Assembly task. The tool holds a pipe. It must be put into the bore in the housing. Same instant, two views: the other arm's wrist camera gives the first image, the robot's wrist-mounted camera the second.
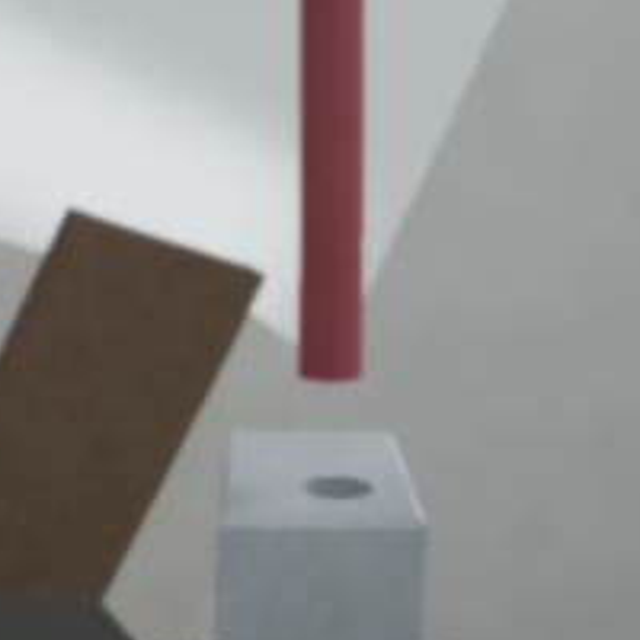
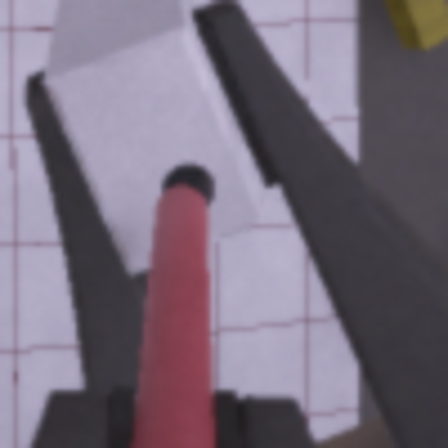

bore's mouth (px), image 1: [337, 487]
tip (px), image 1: [330, 376]
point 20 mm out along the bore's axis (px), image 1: [344, 293]
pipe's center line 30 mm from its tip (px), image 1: [331, 74]
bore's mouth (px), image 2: [188, 189]
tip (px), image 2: [181, 211]
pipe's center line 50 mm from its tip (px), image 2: [177, 340]
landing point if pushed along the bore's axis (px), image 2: [178, 184]
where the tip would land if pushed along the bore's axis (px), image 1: [326, 483]

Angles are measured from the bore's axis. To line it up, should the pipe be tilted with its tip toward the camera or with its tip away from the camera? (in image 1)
Tilt it 4° with its tip away from the camera.

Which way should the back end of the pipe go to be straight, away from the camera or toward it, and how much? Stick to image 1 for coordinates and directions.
Toward the camera, 4 degrees.

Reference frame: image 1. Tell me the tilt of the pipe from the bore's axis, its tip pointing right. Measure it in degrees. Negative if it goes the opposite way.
1

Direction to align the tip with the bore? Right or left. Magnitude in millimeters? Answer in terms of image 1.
right, 1.1 mm

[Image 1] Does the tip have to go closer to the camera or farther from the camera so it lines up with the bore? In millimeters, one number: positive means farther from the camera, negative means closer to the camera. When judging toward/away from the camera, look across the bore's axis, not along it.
-1.0

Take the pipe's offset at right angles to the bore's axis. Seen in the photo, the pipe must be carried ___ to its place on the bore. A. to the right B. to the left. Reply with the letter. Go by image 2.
A

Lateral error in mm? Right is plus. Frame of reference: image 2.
-1.3 mm
